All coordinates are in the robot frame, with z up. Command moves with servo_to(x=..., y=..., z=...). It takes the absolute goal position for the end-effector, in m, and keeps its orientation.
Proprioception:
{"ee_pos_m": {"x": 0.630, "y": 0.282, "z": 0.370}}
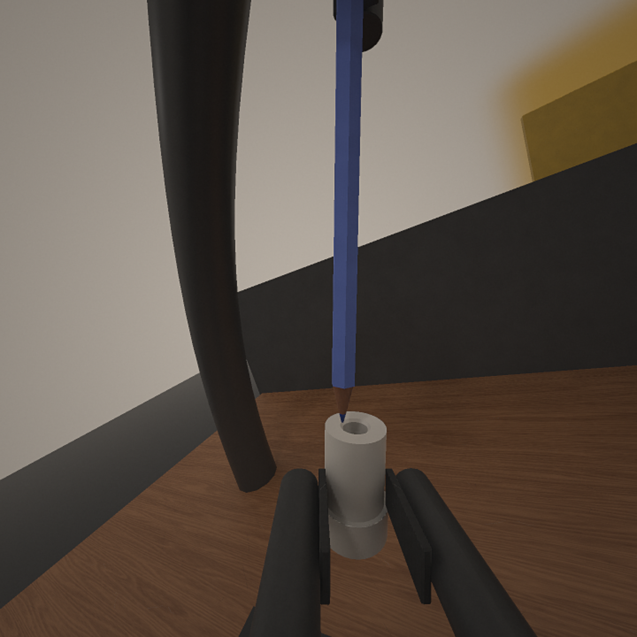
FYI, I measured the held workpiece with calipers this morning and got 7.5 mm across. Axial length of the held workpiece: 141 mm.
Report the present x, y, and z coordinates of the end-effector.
{"x": 0.630, "y": 0.282, "z": 0.370}

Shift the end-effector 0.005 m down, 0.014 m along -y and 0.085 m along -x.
servo_to(x=0.545, y=0.268, z=0.365)
